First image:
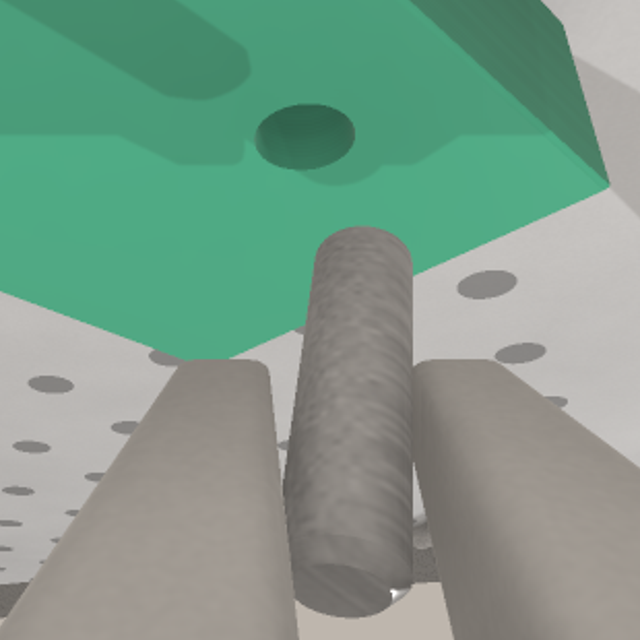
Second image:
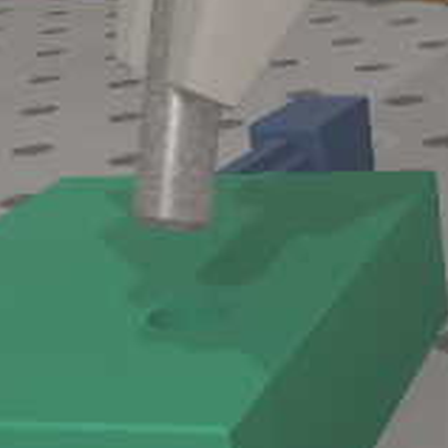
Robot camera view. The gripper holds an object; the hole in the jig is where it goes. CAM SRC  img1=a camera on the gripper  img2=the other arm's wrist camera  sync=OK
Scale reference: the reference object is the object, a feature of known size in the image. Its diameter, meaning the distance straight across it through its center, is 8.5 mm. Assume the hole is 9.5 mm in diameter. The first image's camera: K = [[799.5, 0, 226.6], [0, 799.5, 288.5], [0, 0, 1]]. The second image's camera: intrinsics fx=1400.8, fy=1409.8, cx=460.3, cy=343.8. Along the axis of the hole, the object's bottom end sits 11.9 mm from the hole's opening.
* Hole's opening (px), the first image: (304, 138)
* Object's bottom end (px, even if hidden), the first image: (363, 256)
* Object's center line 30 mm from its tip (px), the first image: (342, 559)
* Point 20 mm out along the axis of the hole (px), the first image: (316, 327)
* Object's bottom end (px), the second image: (170, 229)
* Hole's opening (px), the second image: (188, 314)
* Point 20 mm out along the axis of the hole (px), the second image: (160, 147)
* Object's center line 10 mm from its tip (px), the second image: (179, 138)
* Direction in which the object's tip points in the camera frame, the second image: [-0.11, 0.99, 0.08]
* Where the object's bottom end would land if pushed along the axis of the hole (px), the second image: (187, 330)
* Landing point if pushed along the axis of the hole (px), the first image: (353, 151)
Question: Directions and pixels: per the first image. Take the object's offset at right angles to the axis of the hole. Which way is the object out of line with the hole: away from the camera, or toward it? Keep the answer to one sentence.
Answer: It is out of line away from the camera.
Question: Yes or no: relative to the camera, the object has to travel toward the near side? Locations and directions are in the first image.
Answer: Yes
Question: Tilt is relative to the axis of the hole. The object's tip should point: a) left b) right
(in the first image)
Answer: a
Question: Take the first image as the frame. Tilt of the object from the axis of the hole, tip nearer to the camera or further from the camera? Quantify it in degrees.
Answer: Further, 20 degrees
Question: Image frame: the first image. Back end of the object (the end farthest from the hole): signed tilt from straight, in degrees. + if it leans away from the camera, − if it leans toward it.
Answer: -20°
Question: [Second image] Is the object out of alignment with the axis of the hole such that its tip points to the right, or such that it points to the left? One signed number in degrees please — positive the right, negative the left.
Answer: -15
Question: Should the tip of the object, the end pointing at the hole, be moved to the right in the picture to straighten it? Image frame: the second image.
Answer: Yes
